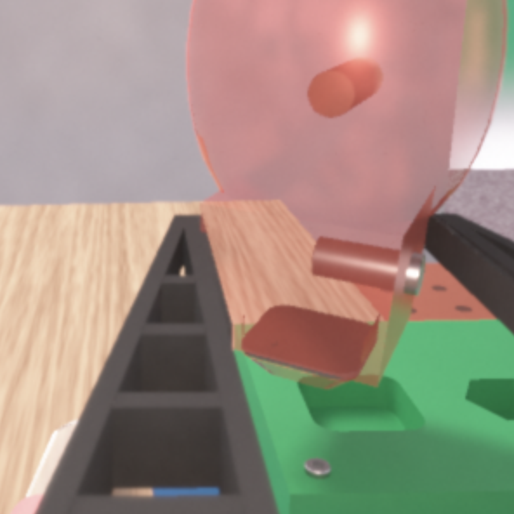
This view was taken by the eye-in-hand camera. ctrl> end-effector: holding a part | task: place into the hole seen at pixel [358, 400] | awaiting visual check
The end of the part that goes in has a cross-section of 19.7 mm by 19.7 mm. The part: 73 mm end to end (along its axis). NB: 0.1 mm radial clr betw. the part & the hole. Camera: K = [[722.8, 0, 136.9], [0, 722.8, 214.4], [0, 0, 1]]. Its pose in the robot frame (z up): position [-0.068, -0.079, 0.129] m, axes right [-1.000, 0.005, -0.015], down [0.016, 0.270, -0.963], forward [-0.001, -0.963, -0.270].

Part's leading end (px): x=308, y=365
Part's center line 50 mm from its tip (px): x=332, y=73
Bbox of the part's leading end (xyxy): [262, 341, 352, 391]
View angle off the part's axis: 60.2°
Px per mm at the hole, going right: 5.6
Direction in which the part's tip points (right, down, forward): [0.00, 0.95, 0.32]
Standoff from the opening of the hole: 1.1 cm
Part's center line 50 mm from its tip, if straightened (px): x=324, y=72
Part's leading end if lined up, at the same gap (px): x=362, y=346
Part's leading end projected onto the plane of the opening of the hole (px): x=305, y=422
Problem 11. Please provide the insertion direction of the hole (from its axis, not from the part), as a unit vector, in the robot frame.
[0.00, 0.00, -1.00]
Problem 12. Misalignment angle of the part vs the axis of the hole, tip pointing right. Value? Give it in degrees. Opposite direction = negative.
-1.5
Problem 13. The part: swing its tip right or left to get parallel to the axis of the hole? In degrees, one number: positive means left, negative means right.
-1.5
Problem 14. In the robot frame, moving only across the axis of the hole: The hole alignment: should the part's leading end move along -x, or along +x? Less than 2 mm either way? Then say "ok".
-x
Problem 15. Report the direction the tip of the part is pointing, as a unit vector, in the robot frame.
[0.01, -0.06, -1.00]
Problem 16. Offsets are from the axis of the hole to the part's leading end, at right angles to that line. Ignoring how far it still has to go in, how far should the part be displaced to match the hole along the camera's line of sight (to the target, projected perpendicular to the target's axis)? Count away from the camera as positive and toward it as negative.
+10 mm
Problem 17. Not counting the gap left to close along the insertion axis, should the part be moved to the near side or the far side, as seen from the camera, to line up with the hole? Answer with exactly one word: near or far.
far
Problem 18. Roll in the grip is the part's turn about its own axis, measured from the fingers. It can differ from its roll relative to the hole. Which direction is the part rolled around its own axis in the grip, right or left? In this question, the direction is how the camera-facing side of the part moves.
Left
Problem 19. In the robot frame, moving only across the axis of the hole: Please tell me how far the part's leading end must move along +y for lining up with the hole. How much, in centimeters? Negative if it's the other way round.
-0.7
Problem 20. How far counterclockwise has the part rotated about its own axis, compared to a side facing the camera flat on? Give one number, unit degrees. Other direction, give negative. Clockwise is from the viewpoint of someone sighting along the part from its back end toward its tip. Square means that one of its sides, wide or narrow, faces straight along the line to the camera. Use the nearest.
-14.8
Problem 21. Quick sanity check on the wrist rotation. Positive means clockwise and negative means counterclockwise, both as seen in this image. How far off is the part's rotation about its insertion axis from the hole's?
30.1°
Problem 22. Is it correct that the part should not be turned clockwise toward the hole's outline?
Yes
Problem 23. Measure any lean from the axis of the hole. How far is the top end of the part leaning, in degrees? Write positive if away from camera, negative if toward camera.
-2.9°
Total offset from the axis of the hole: 1.3 cm
